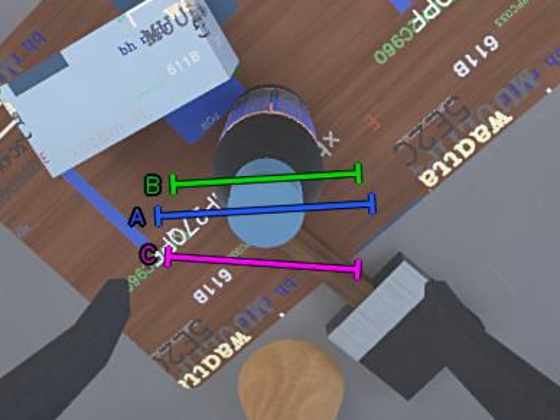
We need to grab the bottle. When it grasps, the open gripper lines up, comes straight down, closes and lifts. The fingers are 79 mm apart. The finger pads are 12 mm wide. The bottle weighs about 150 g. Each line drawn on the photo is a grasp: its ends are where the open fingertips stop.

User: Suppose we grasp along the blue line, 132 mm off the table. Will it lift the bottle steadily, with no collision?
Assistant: Yes.
